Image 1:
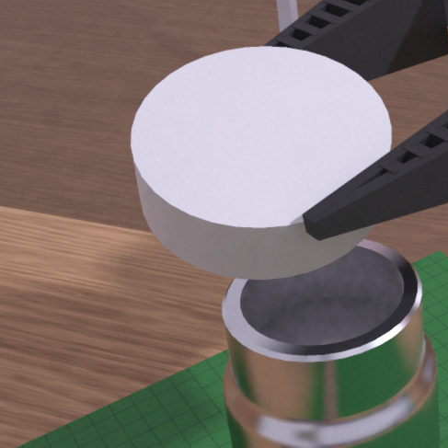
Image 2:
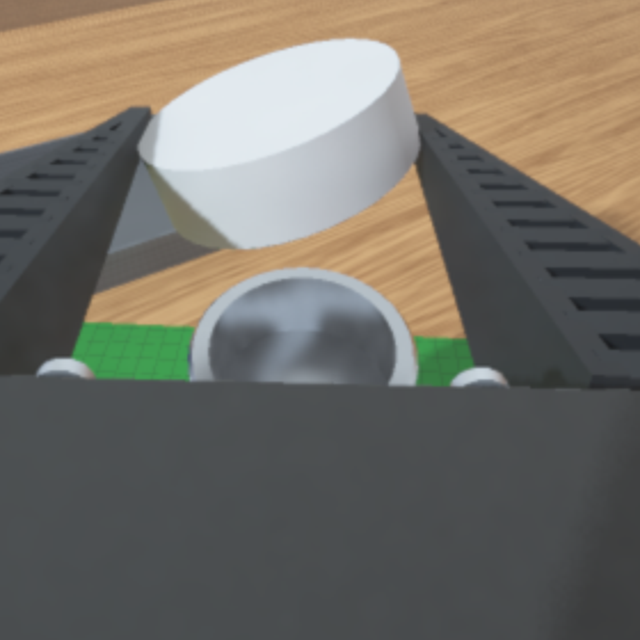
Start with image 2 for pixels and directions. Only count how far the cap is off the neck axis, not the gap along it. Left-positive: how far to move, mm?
-1.7 mm

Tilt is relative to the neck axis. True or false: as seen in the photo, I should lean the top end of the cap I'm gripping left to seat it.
False

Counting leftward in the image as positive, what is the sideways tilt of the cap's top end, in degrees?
17°

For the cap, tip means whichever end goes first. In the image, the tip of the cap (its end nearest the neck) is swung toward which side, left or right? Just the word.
right

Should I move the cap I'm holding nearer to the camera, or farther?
I should move it nearer.

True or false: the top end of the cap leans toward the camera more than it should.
False
